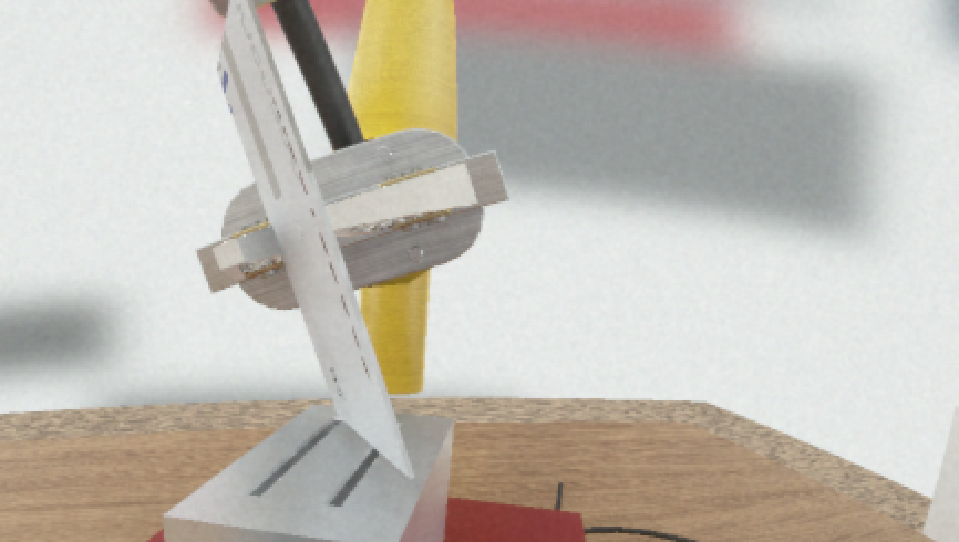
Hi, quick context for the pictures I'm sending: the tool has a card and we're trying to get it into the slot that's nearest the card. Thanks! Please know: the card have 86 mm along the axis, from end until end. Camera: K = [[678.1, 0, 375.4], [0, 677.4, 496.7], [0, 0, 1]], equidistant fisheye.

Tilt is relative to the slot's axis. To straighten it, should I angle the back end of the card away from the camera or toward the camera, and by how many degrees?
Away from the camera, 3 degrees
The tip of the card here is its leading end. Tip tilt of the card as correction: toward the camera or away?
As correction, the tip should be tilted 3° toward the camera.
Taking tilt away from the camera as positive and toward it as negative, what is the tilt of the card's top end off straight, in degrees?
-3°
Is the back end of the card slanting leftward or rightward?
It slants leftward.
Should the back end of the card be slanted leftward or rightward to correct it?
It should be slanted rightward.
